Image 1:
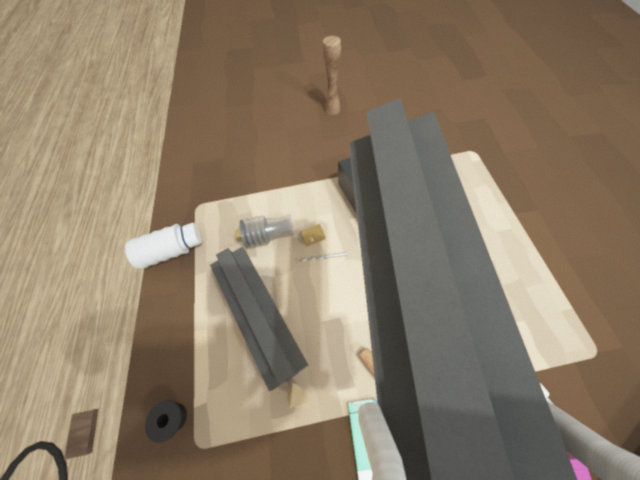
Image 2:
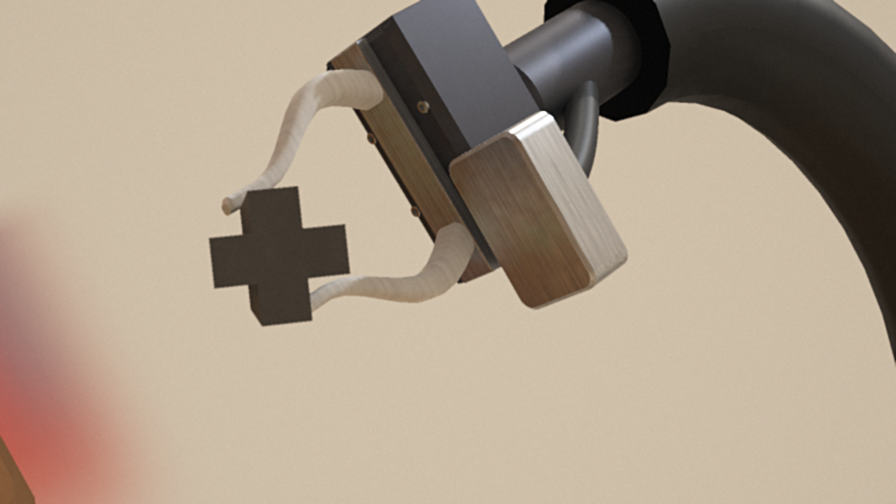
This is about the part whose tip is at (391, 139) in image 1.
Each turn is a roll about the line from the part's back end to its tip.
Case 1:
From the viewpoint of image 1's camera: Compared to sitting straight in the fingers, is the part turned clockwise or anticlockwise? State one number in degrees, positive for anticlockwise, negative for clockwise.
25
